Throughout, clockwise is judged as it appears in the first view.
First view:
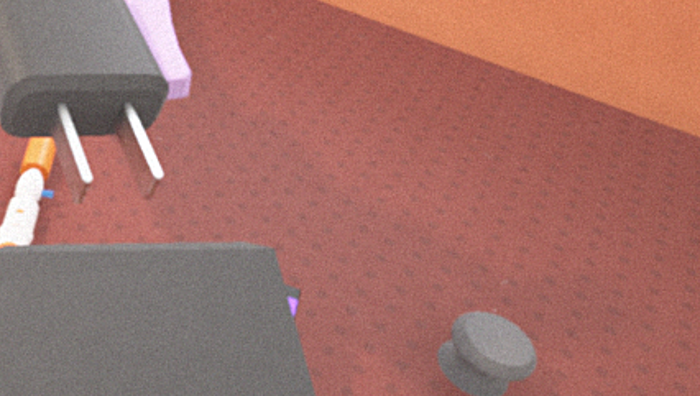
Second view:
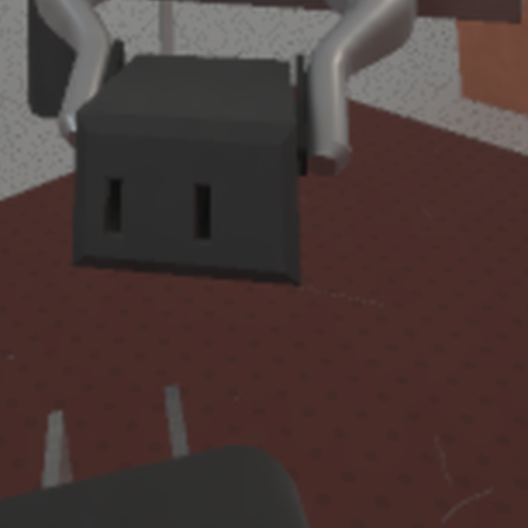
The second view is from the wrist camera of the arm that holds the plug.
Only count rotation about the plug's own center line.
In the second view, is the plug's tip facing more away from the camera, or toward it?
Away
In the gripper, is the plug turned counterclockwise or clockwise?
Clockwise
